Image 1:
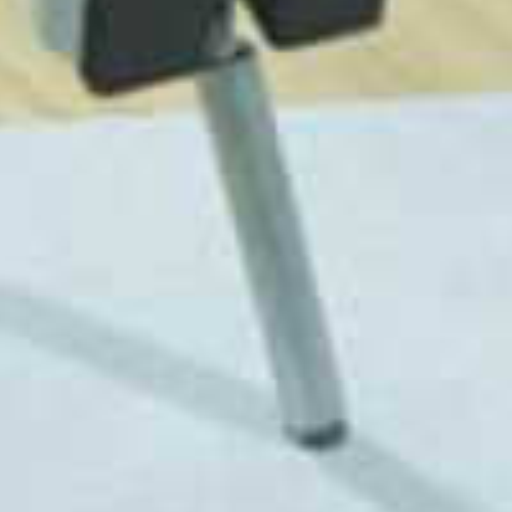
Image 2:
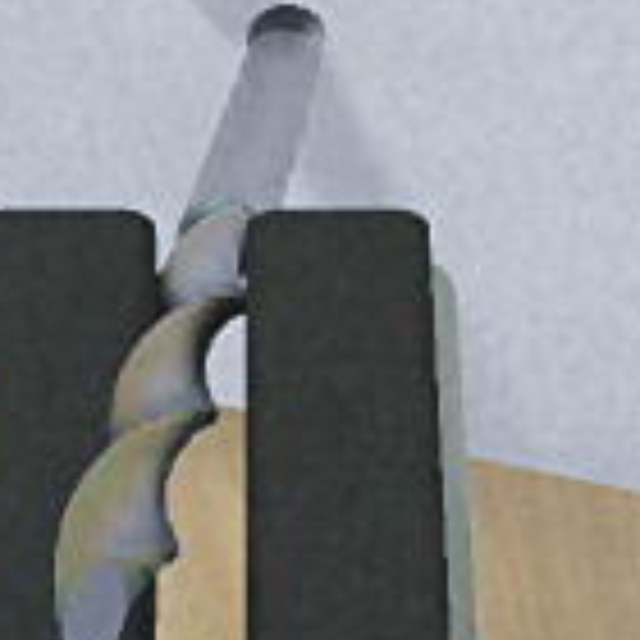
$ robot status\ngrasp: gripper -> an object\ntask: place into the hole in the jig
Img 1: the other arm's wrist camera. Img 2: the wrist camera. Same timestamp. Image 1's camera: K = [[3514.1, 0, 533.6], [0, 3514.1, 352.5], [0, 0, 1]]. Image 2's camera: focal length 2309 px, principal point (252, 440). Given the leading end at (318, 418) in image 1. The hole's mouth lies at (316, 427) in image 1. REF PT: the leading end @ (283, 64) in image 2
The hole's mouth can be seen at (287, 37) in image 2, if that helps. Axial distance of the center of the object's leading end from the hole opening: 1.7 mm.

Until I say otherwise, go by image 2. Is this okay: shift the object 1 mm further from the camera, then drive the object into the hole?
No. That move goes the wrong way. Swing the object's rear end 6.2° to the right and 19.9° further from the camera, pivoting on its leading end. Shift the object 1 mm nearer to the camera. Then slide it straight in.
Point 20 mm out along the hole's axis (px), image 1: (323, 217)
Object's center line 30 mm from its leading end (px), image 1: (219, 41)
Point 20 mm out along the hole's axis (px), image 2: (290, 255)
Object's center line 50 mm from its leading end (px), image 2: (159, 425)
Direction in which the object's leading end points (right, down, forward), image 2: [0.12, -0.45, 0.89]
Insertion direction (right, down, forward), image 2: [0.00, -0.73, 0.69]
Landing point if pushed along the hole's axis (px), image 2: (282, 47)
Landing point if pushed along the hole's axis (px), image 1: (317, 435)

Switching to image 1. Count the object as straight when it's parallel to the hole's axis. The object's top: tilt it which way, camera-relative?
Toward the camera.

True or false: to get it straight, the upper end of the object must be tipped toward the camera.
True

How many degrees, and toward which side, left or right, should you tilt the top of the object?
14.6 degrees, right

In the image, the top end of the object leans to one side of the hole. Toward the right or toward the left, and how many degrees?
Toward the left, 14.6°
